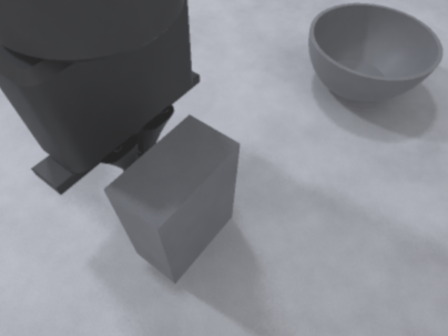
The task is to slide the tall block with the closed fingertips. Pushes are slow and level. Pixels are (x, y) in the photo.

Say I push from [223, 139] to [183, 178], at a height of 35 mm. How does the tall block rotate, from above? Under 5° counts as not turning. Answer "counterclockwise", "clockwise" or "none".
counterclockwise
